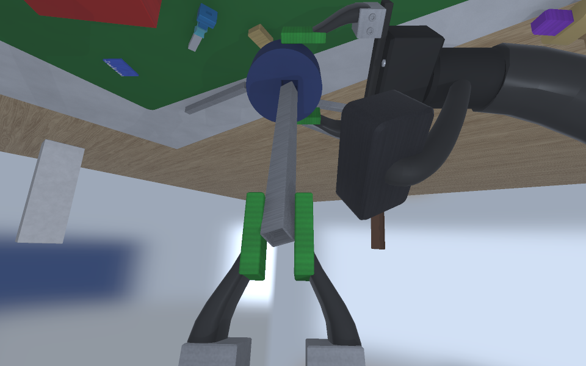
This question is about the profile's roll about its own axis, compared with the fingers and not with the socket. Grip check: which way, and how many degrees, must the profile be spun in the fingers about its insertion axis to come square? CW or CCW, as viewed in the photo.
CW 26°
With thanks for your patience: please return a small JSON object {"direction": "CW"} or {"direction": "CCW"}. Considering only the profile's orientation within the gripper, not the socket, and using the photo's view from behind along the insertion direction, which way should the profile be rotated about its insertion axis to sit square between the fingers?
{"direction": "CW"}
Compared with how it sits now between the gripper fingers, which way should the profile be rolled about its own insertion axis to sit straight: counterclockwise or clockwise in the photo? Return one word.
clockwise
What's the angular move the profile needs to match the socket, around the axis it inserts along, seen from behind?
26 degrees clockwise
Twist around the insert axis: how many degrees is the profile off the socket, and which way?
26°, counterclockwise
